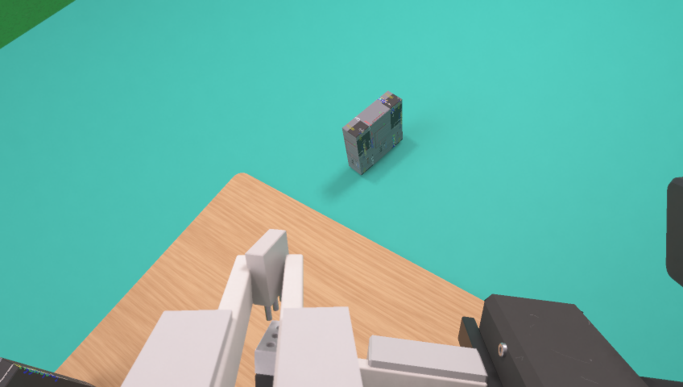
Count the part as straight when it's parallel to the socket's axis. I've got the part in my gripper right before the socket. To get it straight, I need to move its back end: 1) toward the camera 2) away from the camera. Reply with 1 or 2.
2

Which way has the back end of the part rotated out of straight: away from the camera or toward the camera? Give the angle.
Toward the camera, 7°

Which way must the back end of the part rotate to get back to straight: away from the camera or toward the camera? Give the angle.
Away from the camera, 7°

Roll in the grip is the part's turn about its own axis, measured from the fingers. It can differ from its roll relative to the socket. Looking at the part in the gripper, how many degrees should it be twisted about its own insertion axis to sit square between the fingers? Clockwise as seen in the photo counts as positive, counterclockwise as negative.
-22°

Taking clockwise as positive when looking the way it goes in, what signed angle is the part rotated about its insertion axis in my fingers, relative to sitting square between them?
22°

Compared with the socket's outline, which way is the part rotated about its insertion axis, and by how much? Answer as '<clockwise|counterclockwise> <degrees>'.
clockwise 9

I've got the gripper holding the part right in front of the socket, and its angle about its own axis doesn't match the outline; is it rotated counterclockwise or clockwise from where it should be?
It's rotated 9° clockwise from where it should be.

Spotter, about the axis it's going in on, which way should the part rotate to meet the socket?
Counterclockwise

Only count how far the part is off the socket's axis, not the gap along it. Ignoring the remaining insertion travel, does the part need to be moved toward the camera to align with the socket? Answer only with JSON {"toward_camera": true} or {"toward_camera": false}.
{"toward_camera": true}

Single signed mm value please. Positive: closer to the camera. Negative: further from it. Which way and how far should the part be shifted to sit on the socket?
3.4

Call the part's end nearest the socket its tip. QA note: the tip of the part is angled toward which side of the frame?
Right

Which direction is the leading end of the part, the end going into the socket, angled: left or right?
right
